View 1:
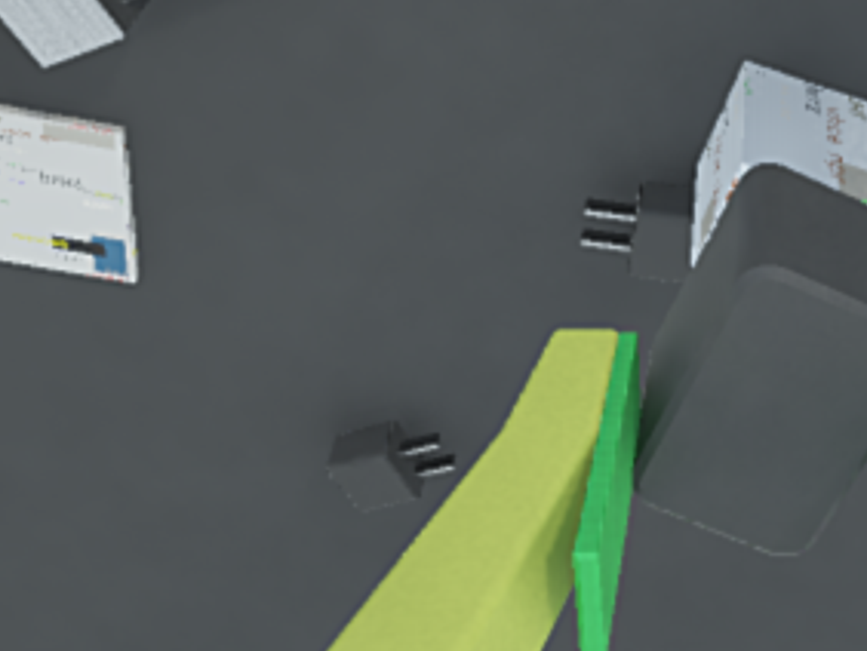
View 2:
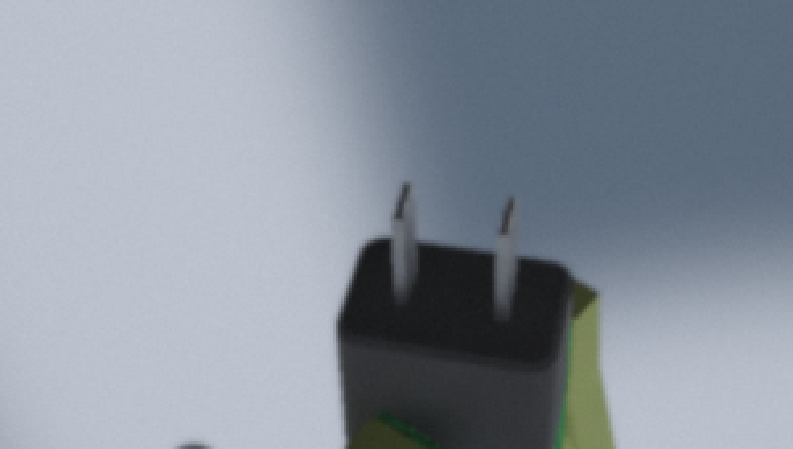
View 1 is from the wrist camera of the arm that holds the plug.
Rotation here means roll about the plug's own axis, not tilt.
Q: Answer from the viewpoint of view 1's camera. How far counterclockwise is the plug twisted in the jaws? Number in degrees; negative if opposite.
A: -26
